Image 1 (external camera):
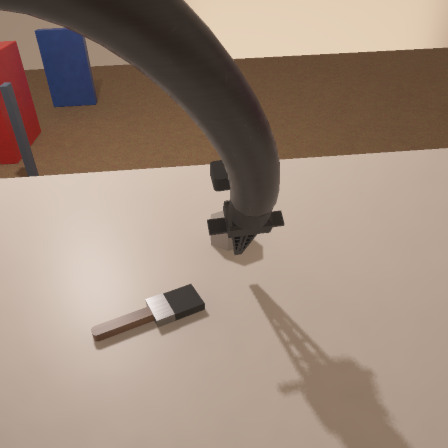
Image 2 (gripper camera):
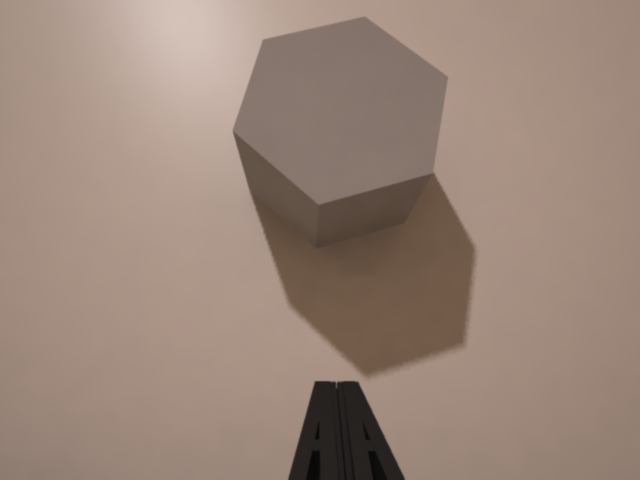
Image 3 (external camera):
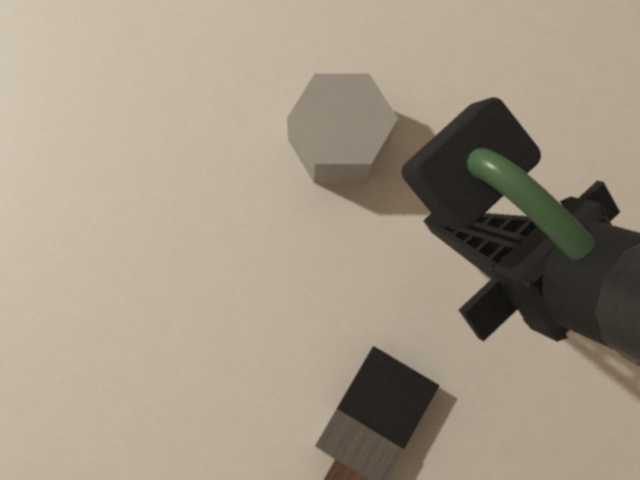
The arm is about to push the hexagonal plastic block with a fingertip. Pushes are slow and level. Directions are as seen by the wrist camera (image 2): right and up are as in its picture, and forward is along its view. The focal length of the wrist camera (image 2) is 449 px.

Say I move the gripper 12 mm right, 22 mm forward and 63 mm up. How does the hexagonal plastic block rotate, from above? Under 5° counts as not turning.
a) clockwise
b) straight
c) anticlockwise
c

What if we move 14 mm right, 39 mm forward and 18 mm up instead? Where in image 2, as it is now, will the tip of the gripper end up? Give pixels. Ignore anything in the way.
(371, 305)

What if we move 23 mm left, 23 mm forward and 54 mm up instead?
(259, 195)

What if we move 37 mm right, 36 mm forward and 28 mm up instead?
(441, 276)

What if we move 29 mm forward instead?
(332, 366)

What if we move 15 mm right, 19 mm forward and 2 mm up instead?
(383, 370)

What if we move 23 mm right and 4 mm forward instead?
(421, 394)
